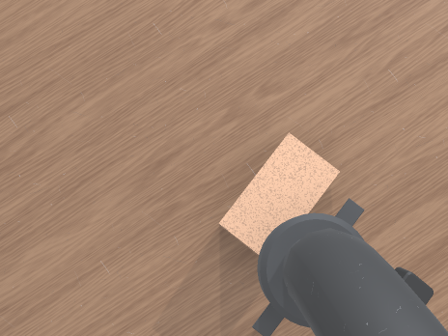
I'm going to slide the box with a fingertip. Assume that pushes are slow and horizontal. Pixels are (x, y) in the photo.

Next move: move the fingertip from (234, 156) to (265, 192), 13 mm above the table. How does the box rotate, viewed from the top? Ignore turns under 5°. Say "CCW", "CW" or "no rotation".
no rotation
